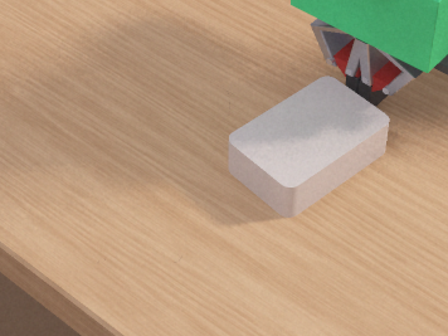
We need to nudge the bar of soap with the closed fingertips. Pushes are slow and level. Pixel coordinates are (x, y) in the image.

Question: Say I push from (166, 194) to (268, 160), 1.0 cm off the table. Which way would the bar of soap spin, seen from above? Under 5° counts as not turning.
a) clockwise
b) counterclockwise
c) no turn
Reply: c
